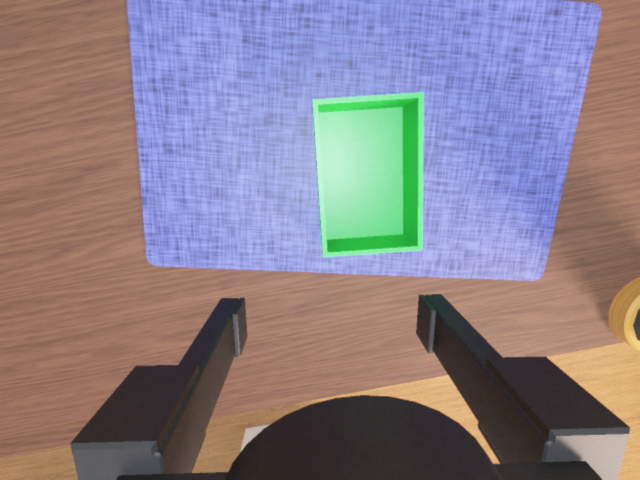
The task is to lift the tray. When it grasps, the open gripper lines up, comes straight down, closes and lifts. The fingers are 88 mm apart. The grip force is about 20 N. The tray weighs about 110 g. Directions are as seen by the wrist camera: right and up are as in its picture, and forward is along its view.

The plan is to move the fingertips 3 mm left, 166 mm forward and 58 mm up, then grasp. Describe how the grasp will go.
It's held firmly, and lifts cleanly.
